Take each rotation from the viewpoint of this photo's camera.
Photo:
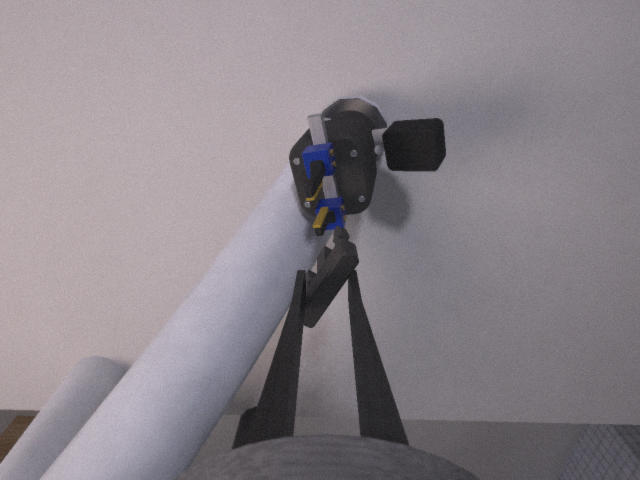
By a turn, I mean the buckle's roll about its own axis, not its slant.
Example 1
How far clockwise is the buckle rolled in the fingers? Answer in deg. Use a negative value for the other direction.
+30
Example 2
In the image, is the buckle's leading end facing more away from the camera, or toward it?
Away
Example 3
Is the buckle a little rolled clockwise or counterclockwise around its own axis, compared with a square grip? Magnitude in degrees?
30° clockwise
